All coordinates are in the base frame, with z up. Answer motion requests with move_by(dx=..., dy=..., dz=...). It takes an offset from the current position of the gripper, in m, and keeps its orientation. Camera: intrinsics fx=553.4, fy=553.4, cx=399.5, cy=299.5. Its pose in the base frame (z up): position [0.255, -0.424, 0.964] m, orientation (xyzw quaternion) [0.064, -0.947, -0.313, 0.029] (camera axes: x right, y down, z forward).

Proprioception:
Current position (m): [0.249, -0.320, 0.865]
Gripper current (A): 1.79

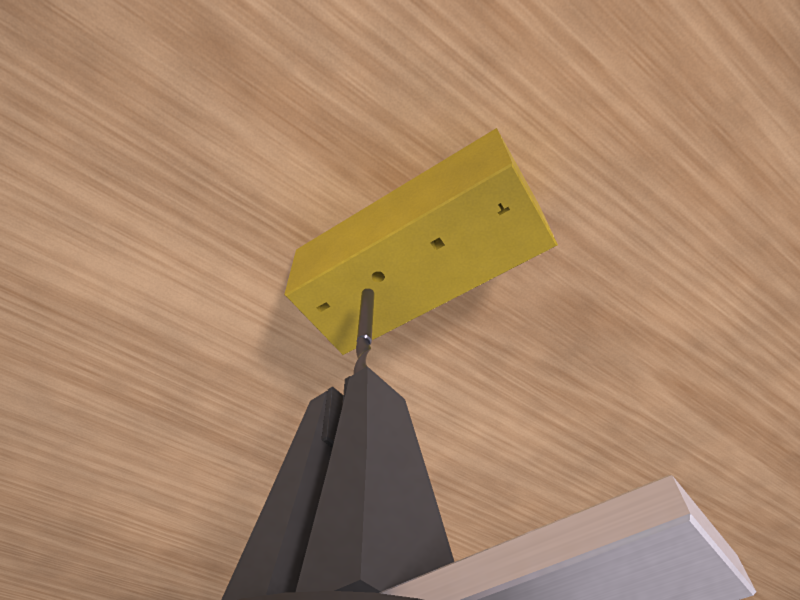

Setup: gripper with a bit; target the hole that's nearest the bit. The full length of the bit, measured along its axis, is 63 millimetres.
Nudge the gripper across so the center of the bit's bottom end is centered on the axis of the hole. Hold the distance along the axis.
move_by(dx=-0.003, dy=-0.001, dz=0.000)
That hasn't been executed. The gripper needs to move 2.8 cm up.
move_by(dx=0.000, dy=0.000, dz=0.028)
